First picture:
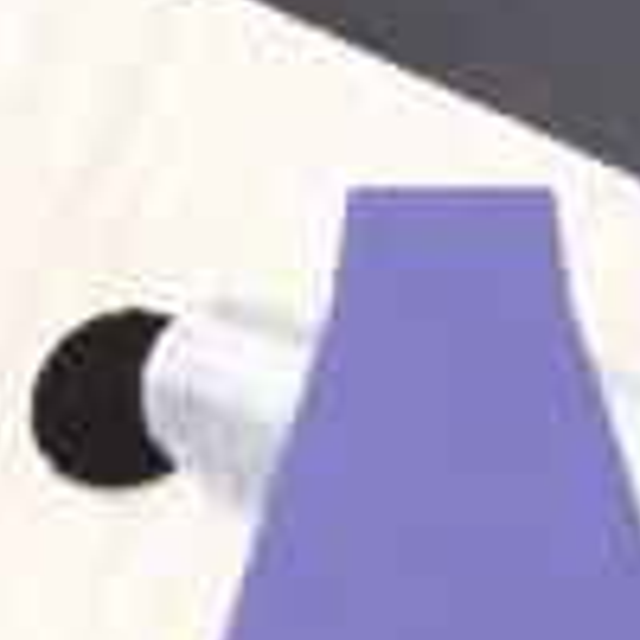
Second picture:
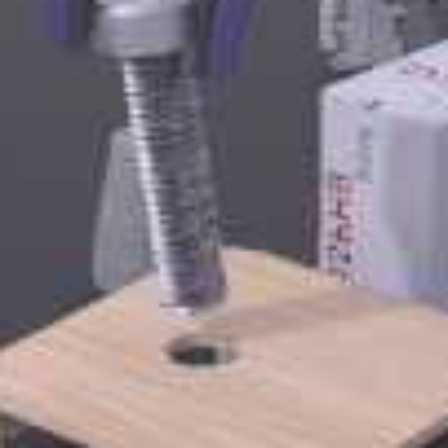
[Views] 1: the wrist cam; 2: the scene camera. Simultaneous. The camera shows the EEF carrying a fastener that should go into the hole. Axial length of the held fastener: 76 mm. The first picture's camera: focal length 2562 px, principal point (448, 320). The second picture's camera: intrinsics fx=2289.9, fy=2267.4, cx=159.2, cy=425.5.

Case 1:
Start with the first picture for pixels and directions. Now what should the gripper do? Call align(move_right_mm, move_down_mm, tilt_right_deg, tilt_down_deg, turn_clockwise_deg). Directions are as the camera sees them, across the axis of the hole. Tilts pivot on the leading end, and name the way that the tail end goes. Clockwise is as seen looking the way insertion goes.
align(-7.2, 3.4, 0, 7, 0)
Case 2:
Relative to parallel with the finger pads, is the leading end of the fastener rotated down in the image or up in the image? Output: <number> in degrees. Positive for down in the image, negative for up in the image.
+17
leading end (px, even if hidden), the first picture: (234, 387)
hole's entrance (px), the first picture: (130, 406)
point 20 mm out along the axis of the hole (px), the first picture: (181, 474)
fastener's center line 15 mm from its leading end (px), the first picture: (278, 414)
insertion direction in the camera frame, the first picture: [-0.31, -0.24, 0.92]
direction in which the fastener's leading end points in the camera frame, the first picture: [-0.31, -0.11, 0.95]
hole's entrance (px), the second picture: (203, 349)
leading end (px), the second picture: (195, 301)
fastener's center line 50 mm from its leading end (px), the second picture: (162, 100)
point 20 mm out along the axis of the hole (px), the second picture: (201, 271)
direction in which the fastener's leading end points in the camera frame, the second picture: [0.15, 0.87, 0.47]
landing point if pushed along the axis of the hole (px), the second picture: (196, 334)
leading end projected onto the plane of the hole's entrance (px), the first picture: (210, 362)
